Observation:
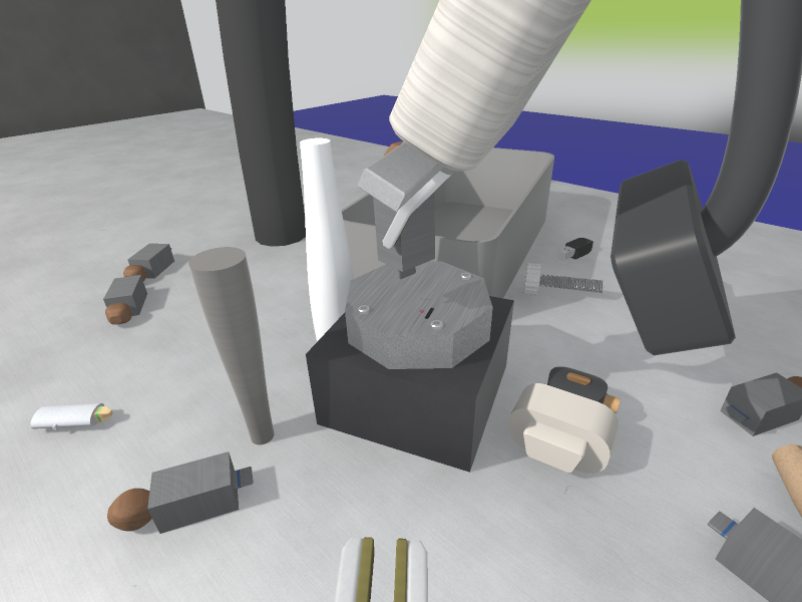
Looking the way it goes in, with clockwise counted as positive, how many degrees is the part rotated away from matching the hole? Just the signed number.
+28

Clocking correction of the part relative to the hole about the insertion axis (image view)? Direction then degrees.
CCW 28 deg

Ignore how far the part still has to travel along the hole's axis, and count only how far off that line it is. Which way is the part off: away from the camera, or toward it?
away

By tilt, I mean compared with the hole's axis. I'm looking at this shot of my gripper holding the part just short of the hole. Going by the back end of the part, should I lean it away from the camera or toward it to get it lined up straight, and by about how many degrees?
Toward the camera, 2°

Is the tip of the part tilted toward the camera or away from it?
toward

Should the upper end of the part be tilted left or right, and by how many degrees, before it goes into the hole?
Right, 2 degrees

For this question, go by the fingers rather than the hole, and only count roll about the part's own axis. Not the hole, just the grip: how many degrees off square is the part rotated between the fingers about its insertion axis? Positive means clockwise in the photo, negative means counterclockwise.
28°

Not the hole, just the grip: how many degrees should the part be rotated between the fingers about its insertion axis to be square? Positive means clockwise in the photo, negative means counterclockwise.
-28°

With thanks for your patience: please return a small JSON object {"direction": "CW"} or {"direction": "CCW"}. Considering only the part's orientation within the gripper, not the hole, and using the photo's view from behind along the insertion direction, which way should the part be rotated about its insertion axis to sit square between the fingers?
{"direction": "CCW"}

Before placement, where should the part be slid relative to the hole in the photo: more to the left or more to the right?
It should be slid more to the right.
